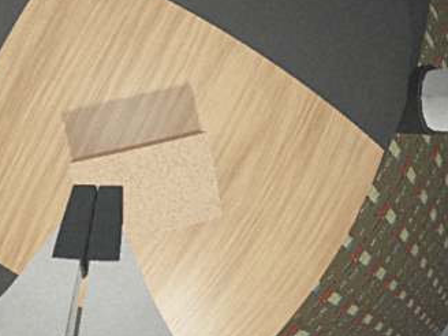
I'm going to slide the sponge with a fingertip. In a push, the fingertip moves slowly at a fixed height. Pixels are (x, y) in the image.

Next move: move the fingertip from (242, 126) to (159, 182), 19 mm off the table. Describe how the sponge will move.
It slides along with almost no turn.

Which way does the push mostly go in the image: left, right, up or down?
left
